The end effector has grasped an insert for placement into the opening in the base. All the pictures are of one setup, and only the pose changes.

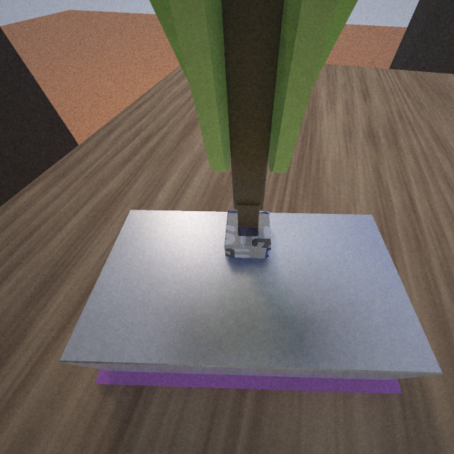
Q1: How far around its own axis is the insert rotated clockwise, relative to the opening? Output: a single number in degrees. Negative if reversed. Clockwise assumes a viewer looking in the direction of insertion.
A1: 0
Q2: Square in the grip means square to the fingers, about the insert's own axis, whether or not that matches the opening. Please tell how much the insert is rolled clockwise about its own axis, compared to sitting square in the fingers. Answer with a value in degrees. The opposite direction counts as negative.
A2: 0
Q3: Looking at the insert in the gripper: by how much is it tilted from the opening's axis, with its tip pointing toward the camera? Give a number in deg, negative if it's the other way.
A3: 0
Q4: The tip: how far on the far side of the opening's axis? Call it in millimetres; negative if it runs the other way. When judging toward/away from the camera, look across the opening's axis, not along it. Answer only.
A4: 0
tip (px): x=248, y=219
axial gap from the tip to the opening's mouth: 4 mm

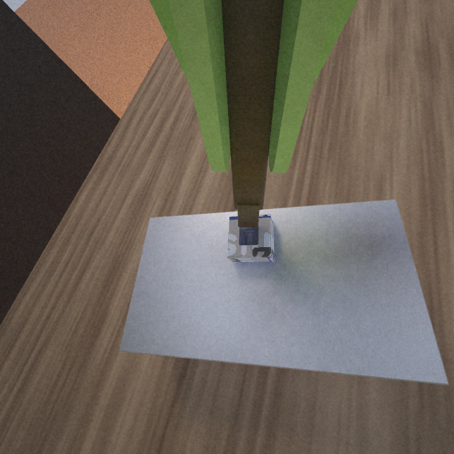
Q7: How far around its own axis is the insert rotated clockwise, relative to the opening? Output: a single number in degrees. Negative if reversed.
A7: -3
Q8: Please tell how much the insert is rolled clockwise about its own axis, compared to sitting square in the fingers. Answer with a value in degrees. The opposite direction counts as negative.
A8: 0
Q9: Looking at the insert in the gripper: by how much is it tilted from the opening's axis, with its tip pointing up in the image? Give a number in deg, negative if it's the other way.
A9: -15
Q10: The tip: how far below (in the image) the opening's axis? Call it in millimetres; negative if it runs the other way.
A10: -3
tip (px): x=248, y=219
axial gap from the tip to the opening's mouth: 5 mm

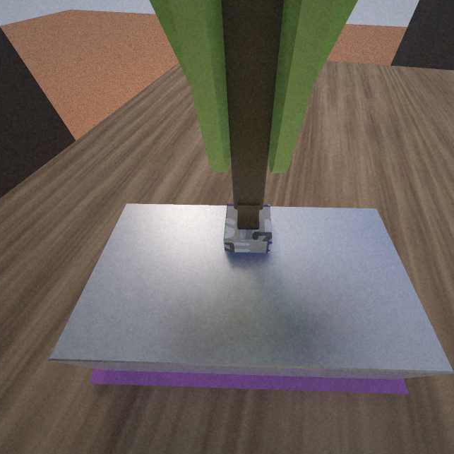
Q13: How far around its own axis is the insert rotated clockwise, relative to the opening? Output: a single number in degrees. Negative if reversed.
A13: 0
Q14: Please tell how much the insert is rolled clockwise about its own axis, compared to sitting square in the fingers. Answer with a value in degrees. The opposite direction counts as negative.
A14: 0
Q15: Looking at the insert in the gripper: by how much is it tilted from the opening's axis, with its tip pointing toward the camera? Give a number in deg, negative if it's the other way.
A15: 0
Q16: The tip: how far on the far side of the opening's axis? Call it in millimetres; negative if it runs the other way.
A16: 0
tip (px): x=248, y=219
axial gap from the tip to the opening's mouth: 0 mm

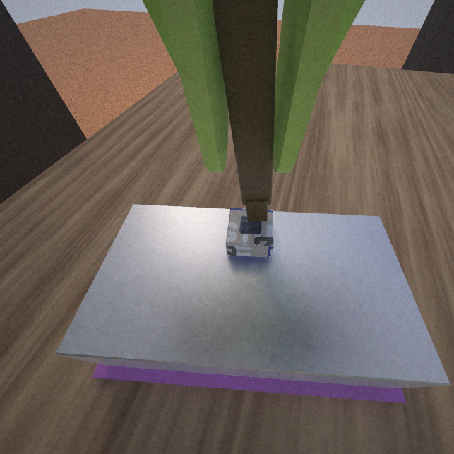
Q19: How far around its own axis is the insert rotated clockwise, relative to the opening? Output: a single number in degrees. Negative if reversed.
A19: -2
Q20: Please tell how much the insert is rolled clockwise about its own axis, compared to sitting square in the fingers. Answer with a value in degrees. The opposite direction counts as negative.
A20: 0
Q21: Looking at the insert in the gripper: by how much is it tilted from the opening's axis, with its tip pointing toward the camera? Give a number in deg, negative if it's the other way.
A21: -5
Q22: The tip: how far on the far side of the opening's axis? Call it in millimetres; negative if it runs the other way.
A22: 3
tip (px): x=257, y=213
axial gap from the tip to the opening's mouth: 3 mm

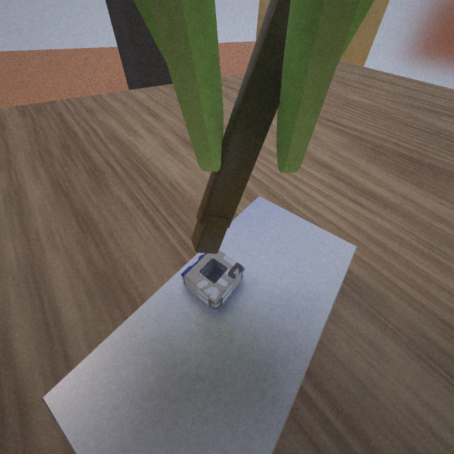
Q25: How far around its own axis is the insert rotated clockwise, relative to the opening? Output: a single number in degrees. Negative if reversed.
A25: 35
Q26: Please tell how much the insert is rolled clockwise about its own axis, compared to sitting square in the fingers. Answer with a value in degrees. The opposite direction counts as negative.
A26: -26
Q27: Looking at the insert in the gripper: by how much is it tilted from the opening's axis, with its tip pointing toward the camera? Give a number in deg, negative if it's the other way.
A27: 20
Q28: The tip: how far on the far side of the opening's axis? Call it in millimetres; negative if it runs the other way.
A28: -2
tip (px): x=203, y=246
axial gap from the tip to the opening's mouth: 16 mm

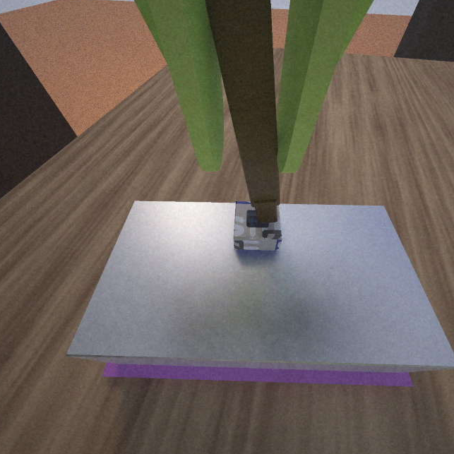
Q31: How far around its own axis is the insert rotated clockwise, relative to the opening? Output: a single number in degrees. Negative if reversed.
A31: 0
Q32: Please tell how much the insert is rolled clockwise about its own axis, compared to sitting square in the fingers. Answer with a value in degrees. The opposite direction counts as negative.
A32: 0
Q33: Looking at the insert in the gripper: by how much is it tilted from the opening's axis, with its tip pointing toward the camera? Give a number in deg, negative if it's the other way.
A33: -3
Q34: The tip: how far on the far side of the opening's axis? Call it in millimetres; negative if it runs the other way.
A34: 1
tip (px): x=267, y=214
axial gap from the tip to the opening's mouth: 1 mm

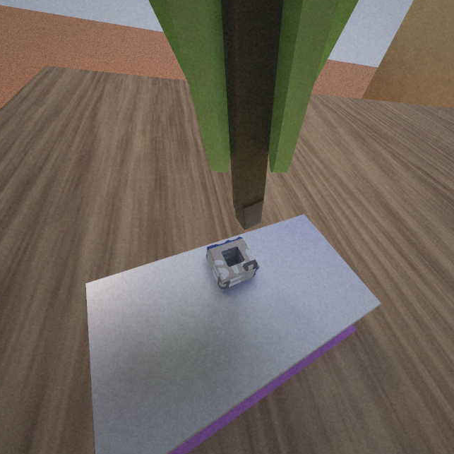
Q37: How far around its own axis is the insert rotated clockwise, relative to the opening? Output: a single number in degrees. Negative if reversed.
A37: -2
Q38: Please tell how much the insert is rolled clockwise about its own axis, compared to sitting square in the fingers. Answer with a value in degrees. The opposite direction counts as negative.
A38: -31
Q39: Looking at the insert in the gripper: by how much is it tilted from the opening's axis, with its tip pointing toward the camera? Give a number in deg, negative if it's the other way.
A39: -6
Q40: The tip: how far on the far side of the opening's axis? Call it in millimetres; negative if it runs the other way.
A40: 3
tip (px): x=248, y=219
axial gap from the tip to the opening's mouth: 18 mm
